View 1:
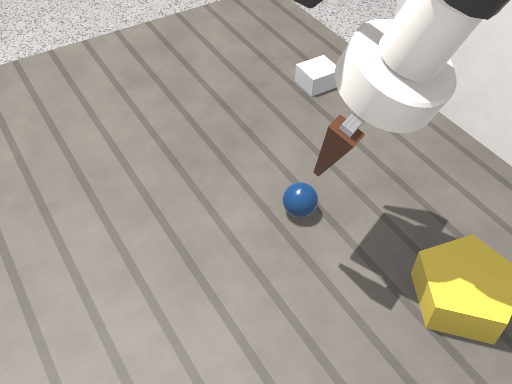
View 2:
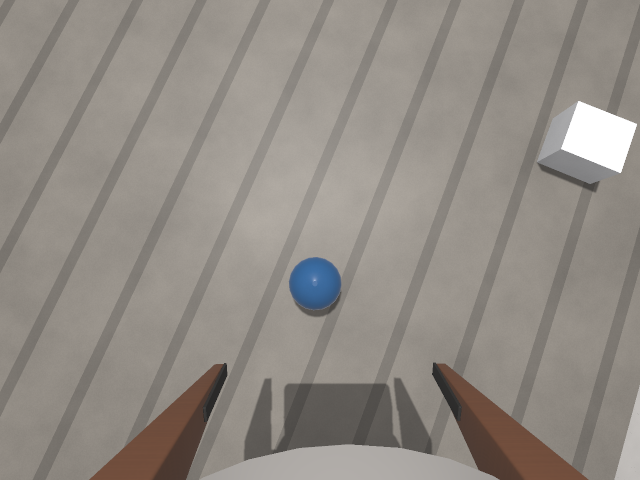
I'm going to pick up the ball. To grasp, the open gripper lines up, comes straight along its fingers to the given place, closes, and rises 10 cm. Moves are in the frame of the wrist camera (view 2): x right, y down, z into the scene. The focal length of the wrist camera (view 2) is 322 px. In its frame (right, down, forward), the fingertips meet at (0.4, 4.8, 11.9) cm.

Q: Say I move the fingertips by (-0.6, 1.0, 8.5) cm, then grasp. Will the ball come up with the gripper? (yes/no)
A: no

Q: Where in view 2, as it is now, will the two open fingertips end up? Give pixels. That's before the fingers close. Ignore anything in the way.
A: (256, 330) and (376, 330)

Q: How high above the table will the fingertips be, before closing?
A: 1.1 cm

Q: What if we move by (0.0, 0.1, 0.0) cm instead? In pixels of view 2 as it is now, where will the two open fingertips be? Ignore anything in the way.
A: (227, 371) and (432, 370)

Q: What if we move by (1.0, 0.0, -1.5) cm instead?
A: (243, 387) and (478, 387)

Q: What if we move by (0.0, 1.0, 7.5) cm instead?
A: (262, 336) and (389, 336)

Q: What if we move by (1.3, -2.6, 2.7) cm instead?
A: (272, 286) and (439, 286)

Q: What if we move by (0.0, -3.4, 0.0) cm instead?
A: (227, 276) and (432, 276)

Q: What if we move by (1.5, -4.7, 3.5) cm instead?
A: (280, 241) and (438, 240)
